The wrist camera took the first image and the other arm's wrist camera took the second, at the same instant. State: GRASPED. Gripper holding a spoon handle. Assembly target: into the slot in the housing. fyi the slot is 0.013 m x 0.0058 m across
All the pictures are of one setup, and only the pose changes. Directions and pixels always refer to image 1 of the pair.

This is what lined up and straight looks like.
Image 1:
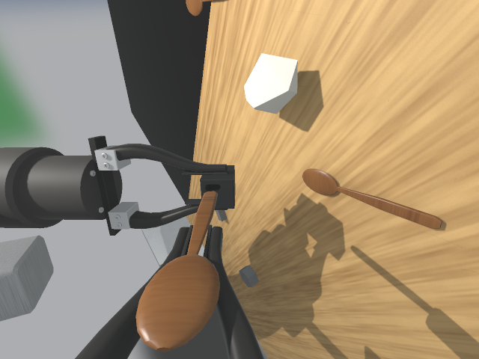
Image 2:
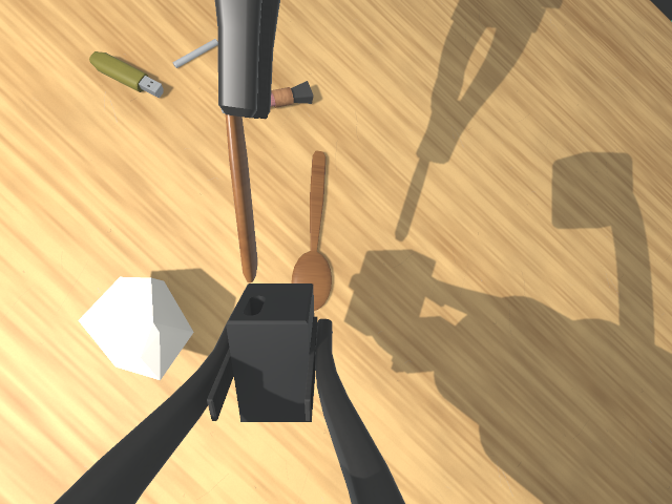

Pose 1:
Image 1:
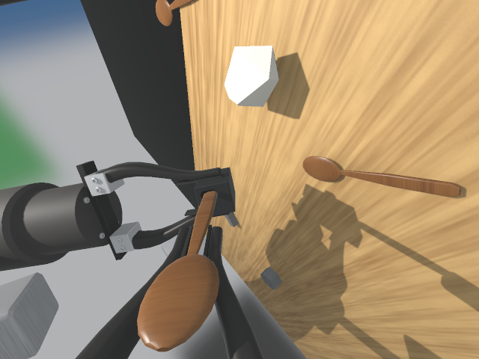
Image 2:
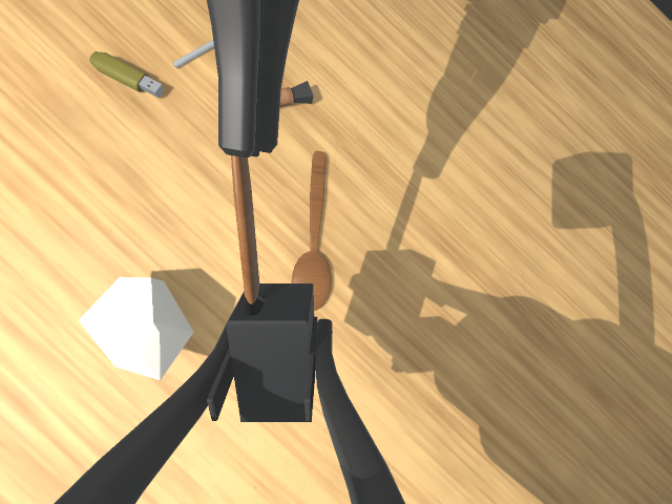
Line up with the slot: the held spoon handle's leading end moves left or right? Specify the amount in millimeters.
left, 2 mm
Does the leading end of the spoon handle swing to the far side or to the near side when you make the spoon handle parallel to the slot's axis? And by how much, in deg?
far side, 1.2°
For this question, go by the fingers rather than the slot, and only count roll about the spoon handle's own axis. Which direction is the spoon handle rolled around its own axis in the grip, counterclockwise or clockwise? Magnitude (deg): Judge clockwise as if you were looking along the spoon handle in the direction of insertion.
counterclockwise, 8.1°
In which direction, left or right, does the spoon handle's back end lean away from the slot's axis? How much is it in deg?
left, 0.3°
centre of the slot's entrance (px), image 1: (208, 193)
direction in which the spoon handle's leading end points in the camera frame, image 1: [0.00, -0.31, 0.95]

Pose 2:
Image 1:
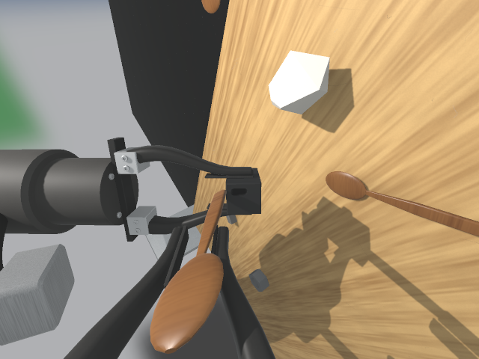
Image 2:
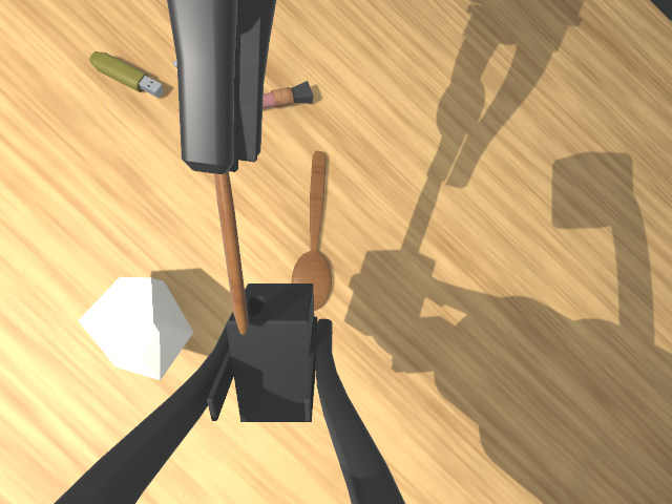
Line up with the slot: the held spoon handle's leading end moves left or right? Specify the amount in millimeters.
right, 14 mm
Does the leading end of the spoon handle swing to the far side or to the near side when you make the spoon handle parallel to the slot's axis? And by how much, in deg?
far side, 1.0°
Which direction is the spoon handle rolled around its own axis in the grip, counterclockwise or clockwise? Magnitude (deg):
counterclockwise, 25.6°
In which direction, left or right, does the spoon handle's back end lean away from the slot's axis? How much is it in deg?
left, 2.5°
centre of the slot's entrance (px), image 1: (239, 191)
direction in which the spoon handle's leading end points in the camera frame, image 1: [0.04, -0.32, 0.95]
